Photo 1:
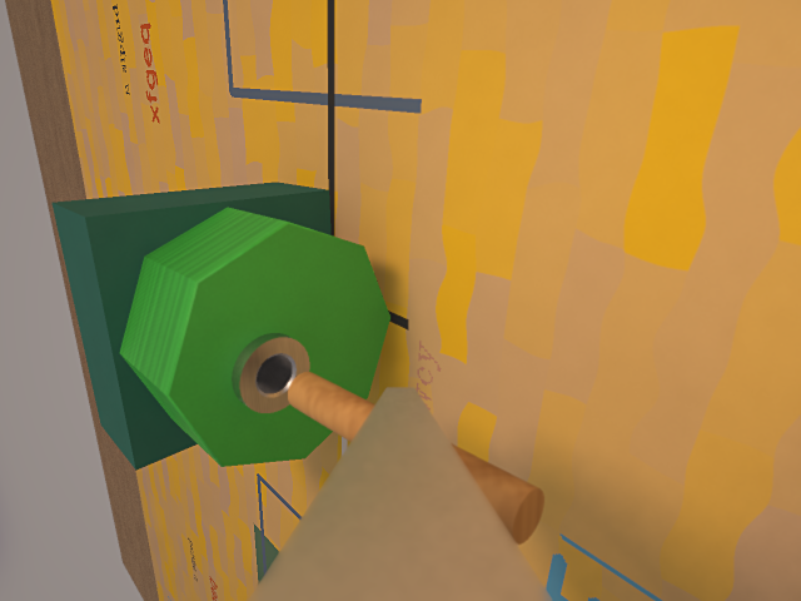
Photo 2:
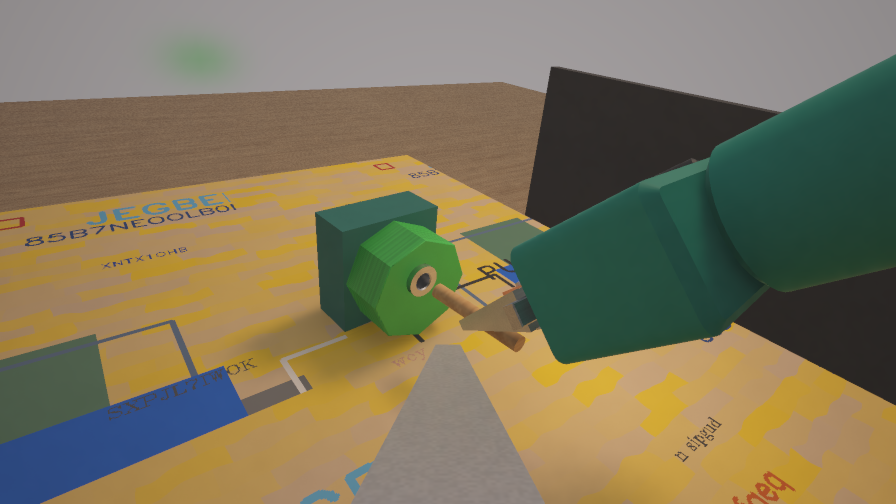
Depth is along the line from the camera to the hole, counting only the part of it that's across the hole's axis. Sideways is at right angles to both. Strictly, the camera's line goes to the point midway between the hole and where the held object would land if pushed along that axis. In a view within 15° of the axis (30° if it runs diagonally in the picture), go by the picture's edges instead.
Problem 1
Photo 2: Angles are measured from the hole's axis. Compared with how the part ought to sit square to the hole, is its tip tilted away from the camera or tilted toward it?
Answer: Toward it

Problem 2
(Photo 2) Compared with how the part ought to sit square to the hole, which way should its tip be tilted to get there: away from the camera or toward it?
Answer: Away from the camera

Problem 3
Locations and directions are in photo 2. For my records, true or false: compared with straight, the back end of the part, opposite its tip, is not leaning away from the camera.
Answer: False
